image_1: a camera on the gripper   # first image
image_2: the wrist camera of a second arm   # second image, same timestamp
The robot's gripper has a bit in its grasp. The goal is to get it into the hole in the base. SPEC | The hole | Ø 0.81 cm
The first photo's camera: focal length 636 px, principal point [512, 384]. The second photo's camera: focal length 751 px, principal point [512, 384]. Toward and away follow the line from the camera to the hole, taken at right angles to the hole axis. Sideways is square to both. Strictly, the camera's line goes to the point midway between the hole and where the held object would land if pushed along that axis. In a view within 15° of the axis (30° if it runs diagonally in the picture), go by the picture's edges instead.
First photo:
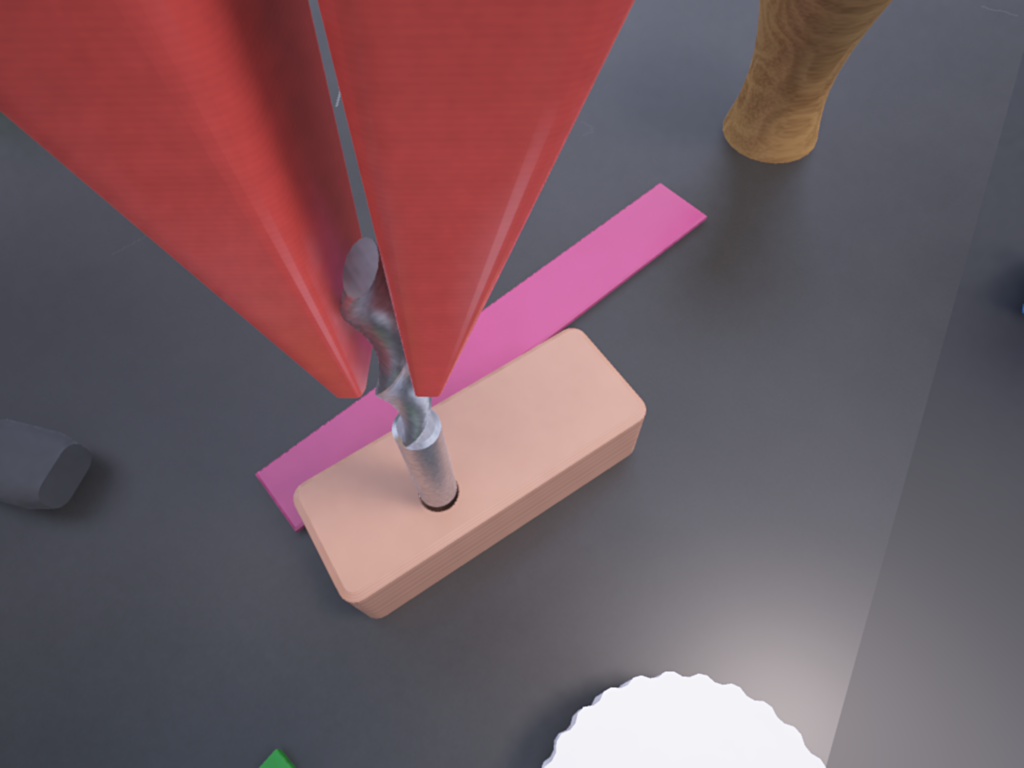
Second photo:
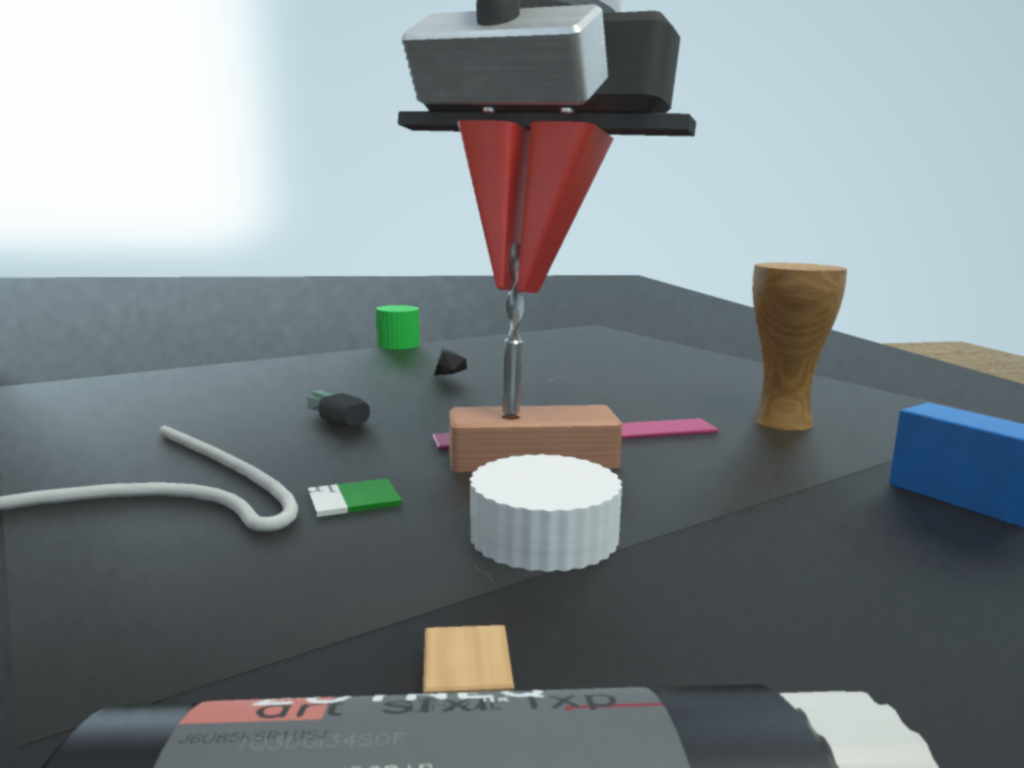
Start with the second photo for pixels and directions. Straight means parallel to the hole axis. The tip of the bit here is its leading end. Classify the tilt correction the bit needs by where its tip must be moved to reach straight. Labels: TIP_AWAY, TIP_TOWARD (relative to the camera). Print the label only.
TIP_TOWARD
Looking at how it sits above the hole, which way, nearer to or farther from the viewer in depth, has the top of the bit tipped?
Toward the viewer
